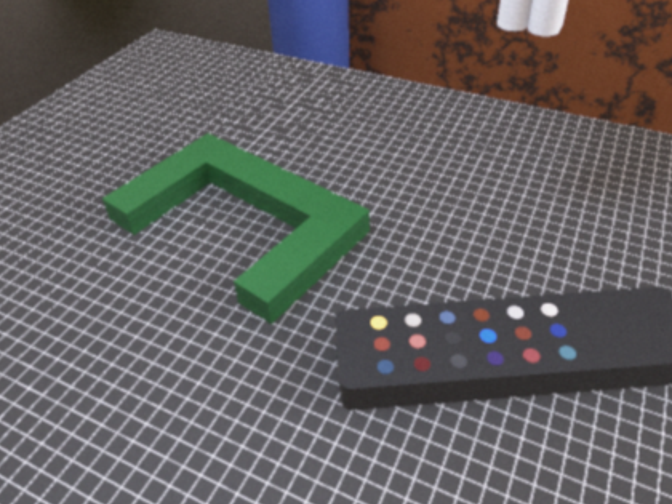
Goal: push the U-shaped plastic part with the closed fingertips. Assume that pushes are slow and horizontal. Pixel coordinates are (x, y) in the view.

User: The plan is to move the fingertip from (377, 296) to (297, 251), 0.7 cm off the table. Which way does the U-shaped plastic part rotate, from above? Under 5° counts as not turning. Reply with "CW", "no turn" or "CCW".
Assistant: no turn
